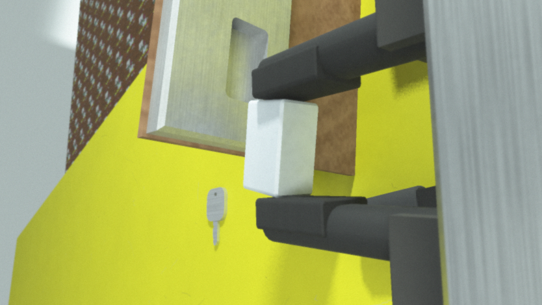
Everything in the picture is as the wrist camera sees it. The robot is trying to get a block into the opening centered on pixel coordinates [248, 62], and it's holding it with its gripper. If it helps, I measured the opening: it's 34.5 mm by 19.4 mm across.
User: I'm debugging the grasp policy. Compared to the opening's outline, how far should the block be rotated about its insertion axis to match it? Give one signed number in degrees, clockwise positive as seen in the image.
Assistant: 8°
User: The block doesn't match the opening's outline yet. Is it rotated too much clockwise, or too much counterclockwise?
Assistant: It's rotated too much counterclockwise.
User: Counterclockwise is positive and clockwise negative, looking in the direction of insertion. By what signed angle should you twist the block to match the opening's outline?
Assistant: -8°
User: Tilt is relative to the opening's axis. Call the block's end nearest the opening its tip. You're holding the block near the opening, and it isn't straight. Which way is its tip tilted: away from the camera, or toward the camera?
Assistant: away
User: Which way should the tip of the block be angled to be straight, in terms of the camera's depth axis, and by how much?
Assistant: Toward the camera, 5°
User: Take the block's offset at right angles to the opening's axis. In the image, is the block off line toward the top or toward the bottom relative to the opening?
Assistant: Toward the bottom
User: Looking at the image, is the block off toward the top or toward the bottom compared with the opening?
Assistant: It's off toward the bottom of the image.
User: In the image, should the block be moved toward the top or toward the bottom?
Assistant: Top
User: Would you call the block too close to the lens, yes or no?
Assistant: Yes
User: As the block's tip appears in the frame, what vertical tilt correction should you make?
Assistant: Tip tilted down
